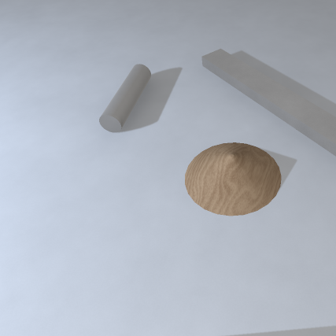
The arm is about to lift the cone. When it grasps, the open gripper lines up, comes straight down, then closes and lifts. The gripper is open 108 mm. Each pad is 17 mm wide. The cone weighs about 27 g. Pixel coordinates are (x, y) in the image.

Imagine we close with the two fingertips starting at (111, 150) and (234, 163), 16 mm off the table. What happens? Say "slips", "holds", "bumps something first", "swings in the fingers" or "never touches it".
bumps something first
